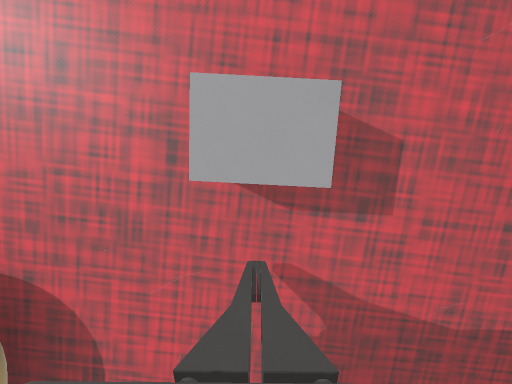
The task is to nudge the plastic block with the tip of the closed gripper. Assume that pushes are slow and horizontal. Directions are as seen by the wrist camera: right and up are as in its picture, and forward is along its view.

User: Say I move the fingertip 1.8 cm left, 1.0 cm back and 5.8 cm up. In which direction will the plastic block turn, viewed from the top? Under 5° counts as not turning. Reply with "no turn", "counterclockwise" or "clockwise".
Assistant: clockwise
